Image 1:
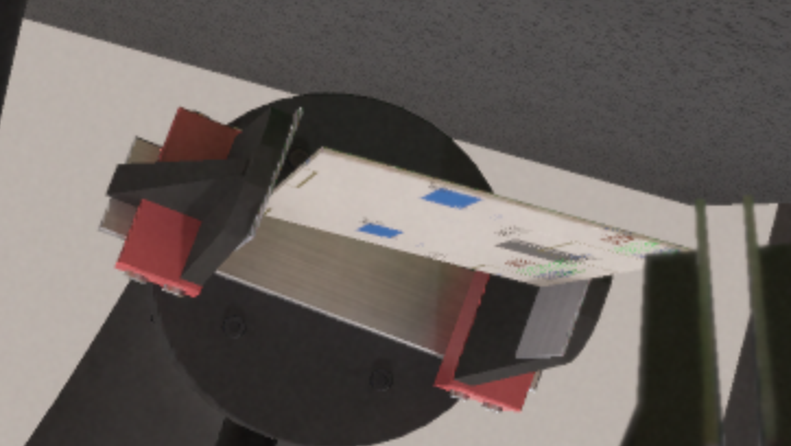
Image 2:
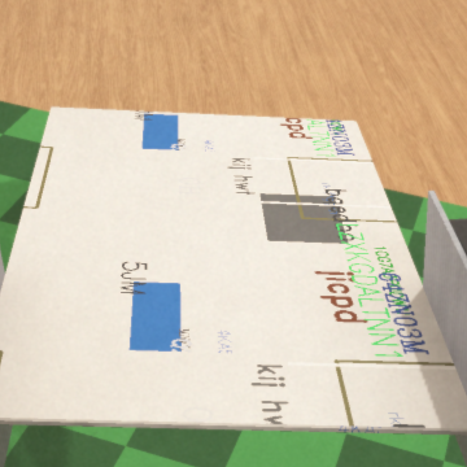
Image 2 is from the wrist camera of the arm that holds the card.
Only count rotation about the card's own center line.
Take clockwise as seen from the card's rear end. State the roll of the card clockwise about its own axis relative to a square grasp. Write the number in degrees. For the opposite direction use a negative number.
7

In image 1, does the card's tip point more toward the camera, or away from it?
toward

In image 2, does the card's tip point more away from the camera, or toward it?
away

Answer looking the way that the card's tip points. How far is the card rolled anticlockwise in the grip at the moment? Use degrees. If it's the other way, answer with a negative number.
-7

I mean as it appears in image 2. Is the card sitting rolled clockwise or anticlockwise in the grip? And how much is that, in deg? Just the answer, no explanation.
7° clockwise

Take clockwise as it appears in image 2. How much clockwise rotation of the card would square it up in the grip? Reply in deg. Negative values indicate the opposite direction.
-7
